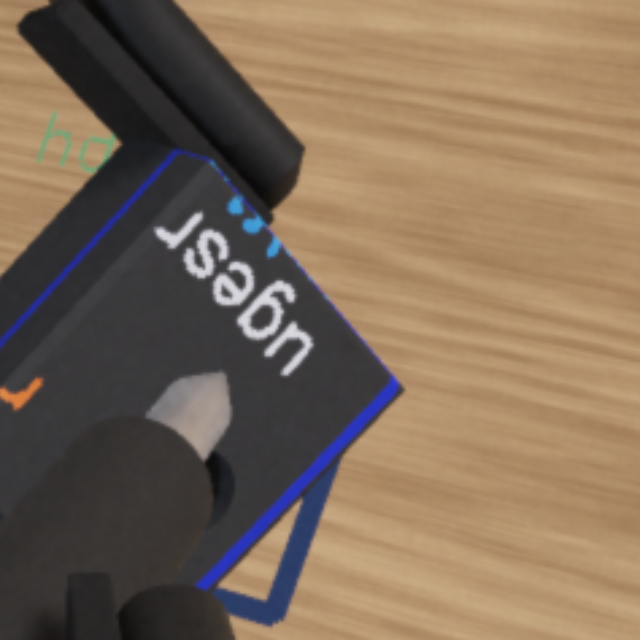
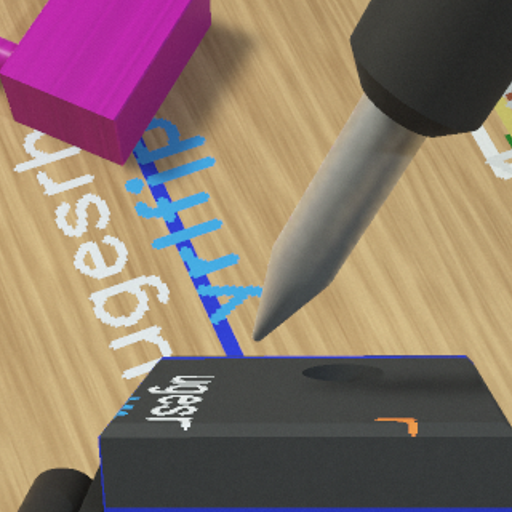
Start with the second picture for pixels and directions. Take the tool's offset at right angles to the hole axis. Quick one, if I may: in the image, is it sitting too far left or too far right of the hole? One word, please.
left

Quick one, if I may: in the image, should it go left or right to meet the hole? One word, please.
right

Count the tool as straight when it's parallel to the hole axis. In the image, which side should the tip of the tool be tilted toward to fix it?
Right

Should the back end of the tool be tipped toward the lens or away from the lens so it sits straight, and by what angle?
Away from the lens, 26°

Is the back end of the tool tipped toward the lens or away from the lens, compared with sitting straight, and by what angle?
Toward the lens, 26°

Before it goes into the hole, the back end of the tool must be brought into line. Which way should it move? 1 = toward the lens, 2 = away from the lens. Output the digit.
2

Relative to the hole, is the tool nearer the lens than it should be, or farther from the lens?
Nearer

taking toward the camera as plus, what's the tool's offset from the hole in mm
+7.6 mm
